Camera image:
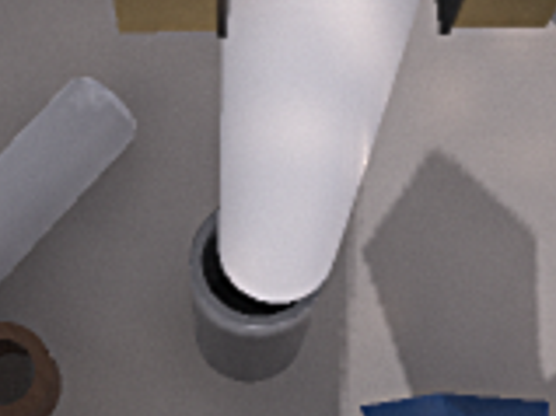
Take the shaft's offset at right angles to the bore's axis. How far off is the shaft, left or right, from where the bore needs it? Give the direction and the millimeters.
2.6 mm right

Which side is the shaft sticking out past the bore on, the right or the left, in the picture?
right
